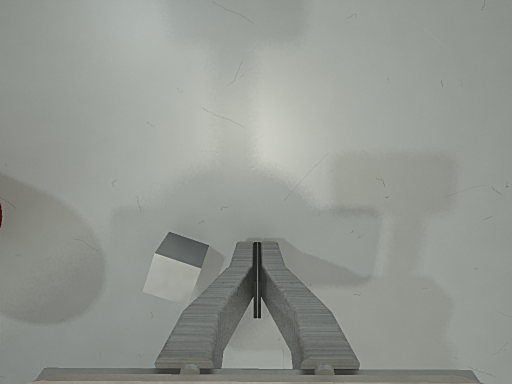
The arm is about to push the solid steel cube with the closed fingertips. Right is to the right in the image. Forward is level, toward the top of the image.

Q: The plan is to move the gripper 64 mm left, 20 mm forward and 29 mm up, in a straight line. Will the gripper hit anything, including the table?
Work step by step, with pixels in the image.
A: Path of the gripper's tip: [257, 258] to [81, 253]
Height above the table: 9 mm to 38 mm
After 15 mm, a finger hits the solid steel cube at [201, 268].
Answer: Yes

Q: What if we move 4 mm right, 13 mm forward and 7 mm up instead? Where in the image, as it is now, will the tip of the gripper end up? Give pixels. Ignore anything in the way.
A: [266, 241]

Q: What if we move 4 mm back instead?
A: [257, 264]
